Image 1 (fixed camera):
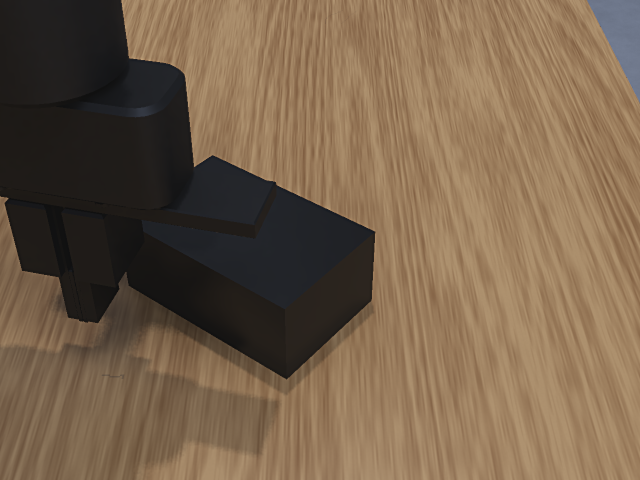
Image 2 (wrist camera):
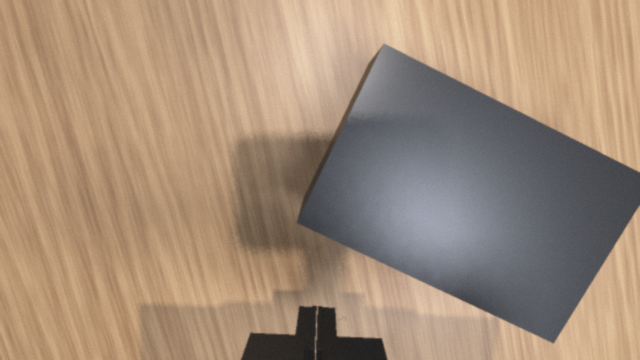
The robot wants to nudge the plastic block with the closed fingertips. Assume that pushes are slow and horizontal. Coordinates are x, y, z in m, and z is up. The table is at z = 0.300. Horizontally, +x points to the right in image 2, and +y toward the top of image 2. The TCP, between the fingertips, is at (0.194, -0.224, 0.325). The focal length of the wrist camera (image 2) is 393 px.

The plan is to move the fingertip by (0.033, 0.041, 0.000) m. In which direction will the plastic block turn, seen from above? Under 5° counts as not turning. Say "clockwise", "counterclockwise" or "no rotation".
clockwise
